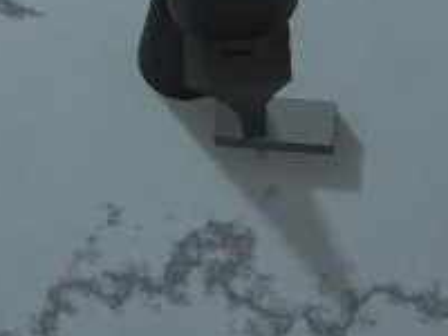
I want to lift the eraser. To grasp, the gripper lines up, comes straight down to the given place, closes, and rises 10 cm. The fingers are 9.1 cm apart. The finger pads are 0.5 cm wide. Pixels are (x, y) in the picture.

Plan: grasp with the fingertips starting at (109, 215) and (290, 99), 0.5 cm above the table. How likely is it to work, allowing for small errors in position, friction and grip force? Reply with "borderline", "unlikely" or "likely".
borderline
